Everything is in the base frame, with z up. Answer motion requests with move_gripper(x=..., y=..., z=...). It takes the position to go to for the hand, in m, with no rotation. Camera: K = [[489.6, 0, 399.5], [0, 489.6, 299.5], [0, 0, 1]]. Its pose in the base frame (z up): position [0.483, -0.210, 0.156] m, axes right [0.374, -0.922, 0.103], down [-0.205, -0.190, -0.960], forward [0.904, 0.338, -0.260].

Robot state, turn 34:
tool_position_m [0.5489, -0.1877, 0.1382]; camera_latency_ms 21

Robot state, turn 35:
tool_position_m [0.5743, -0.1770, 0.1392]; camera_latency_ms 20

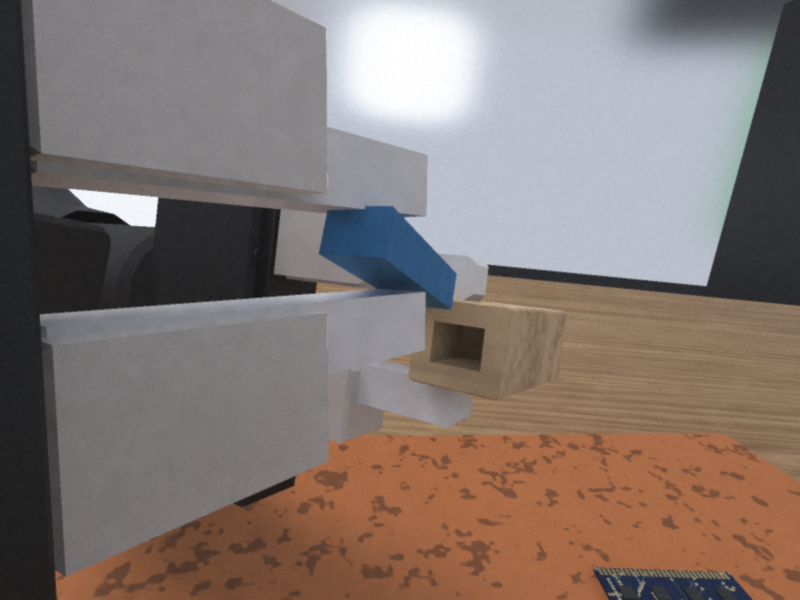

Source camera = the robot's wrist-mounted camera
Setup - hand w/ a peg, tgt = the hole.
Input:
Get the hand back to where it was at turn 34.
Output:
move_gripper(x=0.5489, y=-0.1877, z=0.1382)
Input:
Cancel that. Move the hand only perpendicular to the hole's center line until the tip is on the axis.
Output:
move_gripper(x=0.5703, y=-0.1841, z=0.1279)
